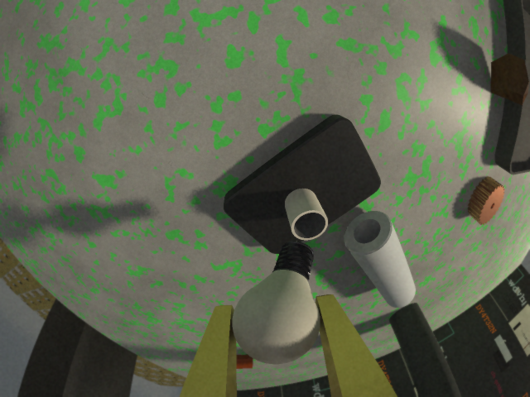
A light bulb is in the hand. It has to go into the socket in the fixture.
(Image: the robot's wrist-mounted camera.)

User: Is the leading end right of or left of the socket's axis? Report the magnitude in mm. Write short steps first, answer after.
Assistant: Leading end at (297, 251), socket at (310, 225)
Gap along the axis ≈ 14.6 mm
Pushed straight in, it lands at (291, 228)
Its miss has a component of 18.6 px left
Scale that way ≈ 2.21 px/mm
Offset = 18.6 / 2.21 = 8.4 mm
Answer: 8.4 mm left
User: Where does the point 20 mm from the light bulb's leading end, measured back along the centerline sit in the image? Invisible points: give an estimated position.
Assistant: (285, 294)
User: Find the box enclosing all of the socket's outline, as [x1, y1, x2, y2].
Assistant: [294, 212, 325, 238]
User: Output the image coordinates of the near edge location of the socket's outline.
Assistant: (306, 213)
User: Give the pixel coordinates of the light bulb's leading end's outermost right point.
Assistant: (313, 251)
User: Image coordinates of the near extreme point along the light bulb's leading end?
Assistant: (293, 240)
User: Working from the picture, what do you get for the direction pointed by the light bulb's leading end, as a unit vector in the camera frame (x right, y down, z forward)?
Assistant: [0.31, -0.60, 0.74]
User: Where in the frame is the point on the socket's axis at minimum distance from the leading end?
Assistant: (318, 248)
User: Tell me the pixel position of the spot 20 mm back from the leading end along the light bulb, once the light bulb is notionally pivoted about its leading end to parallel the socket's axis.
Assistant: (308, 292)
